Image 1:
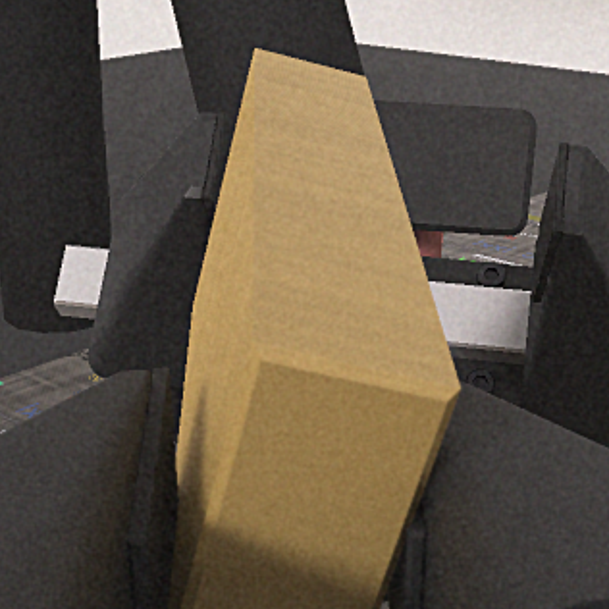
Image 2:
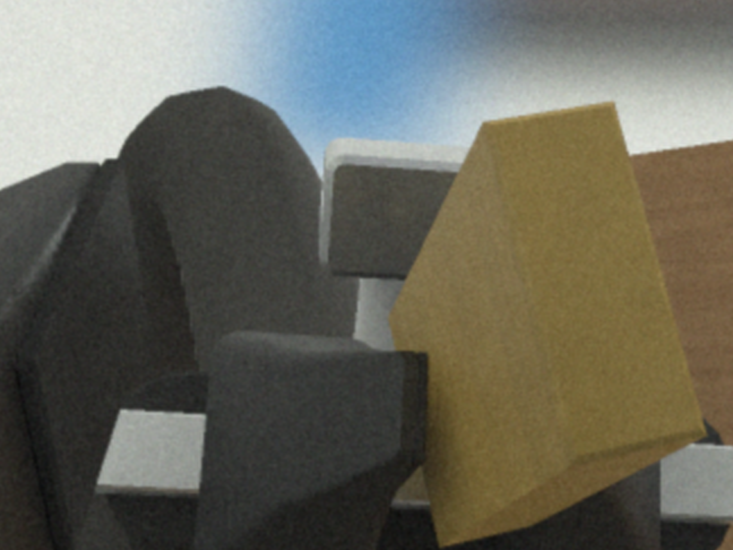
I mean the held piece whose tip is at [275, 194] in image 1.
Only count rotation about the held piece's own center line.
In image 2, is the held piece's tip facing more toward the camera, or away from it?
toward

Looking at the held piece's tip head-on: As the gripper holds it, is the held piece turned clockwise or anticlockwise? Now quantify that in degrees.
anticlockwise, 15°

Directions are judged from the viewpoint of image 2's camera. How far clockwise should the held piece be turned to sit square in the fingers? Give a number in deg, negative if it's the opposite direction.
15
